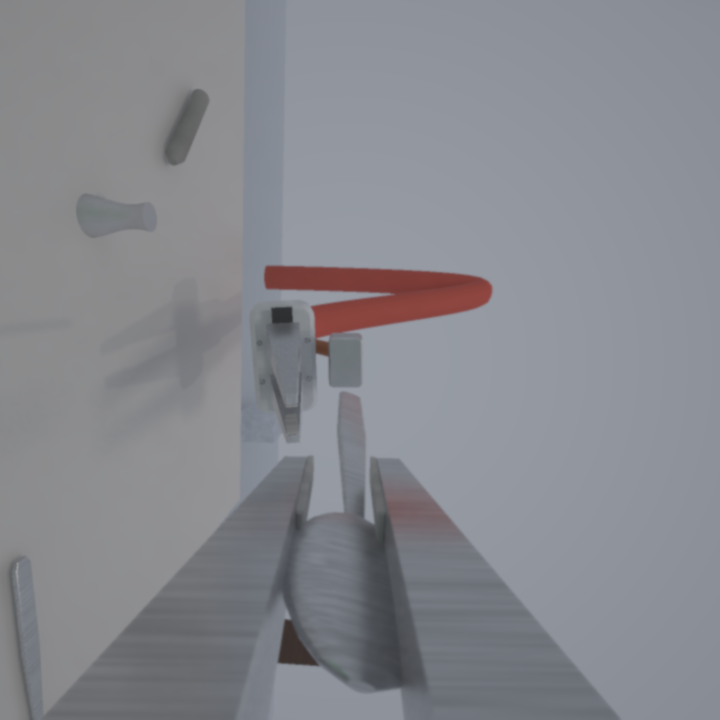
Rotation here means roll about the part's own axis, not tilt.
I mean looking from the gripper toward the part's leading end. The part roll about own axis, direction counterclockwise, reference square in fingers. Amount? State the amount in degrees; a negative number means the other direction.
-19
